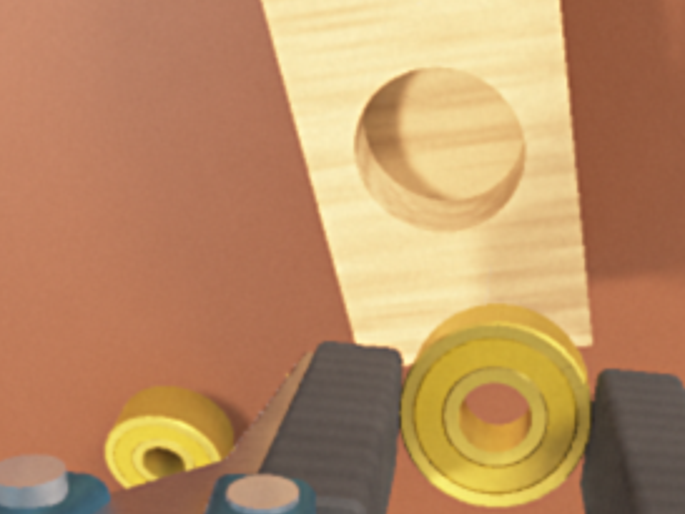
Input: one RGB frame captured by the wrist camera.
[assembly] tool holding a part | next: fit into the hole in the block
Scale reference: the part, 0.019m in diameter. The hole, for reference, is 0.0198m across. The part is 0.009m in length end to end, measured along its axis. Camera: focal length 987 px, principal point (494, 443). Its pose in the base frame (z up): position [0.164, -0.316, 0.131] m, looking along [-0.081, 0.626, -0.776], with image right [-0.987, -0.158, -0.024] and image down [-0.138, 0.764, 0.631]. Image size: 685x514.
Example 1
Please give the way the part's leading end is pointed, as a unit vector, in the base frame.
[-0.07, 0.33, -0.94]

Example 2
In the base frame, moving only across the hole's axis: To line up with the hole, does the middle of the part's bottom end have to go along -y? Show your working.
Move right ≈ -8.8 mm, along [-1.00, -0.06, 0.00]
Move farther from the camera ≈ -15.0 mm, along [-0.06, 1.00, 0.00]
y: -8.8 × -0.06 + -15.0 × 1.0 = -14.5 mm
So: Yes

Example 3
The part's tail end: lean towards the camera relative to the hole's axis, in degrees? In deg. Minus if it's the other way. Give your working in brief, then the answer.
Leading end at (498, 392)
10 mm back along its center line: (494, 422)
If it were straight, that would be at (496, 452)
The difference has a component of 26.5 px closer to the camera
At about 8.05 px/mm, that's 26.5 / 8.05 = 3.3 mm
Its tail end leans asin(3.3 / 10) = 19° that way, so its leading end points farther from the camera
So: 19

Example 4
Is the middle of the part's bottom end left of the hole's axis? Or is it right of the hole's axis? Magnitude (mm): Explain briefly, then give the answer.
Leading end at (498, 392), hole at (439, 154)
Gap along the axis ≈ 24.7 mm
Pushed straight in, it lands at (502, 275)
Its miss has a component of 73.6 px right
Scale that way ≈ 8.34 px/mm
Offset = 73.6 / 8.34 = 8.8 mm
So: 8.8 mm right

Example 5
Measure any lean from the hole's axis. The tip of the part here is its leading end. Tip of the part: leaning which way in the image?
Right

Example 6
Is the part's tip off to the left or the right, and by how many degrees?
The right, 3°

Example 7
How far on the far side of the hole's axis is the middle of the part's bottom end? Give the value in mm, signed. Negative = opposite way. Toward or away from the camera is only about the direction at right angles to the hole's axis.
15.0

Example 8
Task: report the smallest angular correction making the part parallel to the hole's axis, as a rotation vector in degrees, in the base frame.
[-19, -4, 0]

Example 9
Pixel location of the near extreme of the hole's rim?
(445, 67)

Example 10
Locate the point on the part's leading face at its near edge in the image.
(509, 304)

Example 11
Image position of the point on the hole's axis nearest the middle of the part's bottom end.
(422, 257)

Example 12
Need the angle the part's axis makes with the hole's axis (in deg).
19
